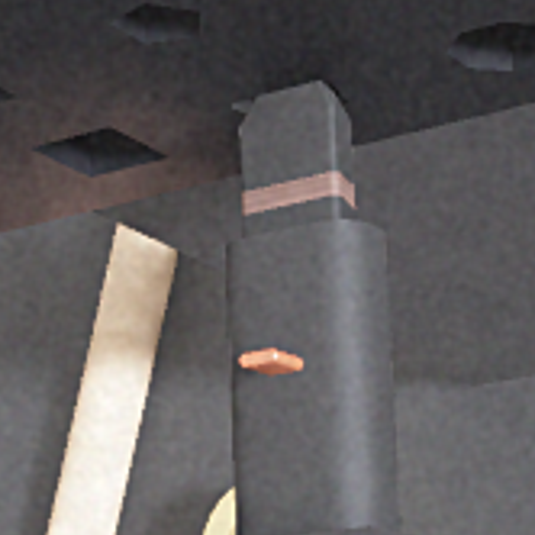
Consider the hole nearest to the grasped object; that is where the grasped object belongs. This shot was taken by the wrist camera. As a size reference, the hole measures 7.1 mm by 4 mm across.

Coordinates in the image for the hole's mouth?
(292, 102)

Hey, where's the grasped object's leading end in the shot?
(298, 94)

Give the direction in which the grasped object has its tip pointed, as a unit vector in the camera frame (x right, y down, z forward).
[-0.05, -0.98, 0.17]

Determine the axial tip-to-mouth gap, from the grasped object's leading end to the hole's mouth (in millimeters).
0.6

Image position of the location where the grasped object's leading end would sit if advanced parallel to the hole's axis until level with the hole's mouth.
(297, 85)

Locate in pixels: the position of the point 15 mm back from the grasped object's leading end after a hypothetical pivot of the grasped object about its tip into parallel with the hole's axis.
(302, 332)

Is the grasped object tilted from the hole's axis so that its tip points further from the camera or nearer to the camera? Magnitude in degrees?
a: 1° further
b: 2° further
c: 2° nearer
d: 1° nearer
c

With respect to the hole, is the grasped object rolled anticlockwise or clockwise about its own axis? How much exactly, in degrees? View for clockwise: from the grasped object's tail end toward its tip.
1° clockwise

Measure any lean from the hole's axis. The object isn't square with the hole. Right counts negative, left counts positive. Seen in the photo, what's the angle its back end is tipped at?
-2°

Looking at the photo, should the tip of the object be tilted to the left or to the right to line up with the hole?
To the right.

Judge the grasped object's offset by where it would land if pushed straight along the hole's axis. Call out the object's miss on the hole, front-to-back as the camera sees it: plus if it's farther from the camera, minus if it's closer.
-2.8 mm
